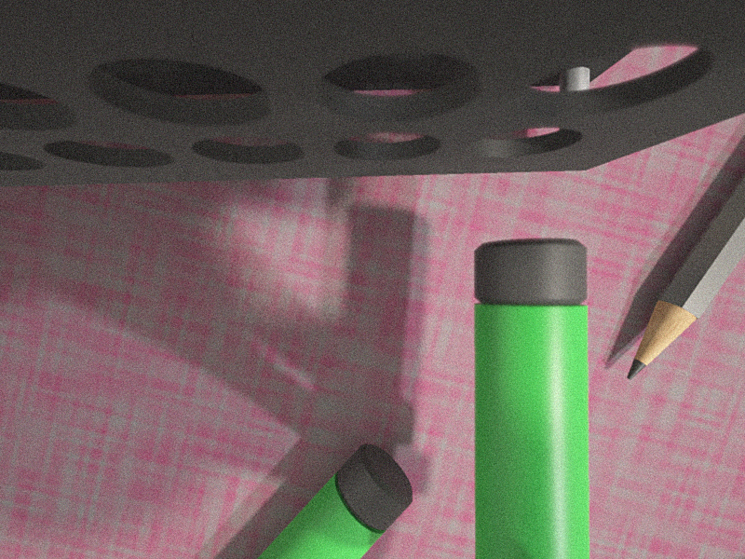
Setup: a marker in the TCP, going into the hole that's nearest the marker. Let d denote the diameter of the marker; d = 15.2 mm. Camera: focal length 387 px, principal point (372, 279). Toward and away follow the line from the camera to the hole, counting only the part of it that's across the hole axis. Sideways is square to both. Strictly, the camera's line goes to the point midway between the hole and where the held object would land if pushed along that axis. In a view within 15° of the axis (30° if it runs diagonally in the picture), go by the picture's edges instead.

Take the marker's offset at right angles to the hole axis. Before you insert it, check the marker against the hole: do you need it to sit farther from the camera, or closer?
Farther

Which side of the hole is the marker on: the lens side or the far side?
the lens side

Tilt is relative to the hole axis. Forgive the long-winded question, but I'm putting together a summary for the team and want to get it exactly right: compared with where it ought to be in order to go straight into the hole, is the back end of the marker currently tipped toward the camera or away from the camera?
Toward

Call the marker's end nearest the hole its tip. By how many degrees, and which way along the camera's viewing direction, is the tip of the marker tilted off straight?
5.8° away from the camera

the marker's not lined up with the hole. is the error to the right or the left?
to the right

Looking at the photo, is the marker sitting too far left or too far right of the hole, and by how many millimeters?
Too far right, 0.8 mm

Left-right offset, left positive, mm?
-0.8 mm
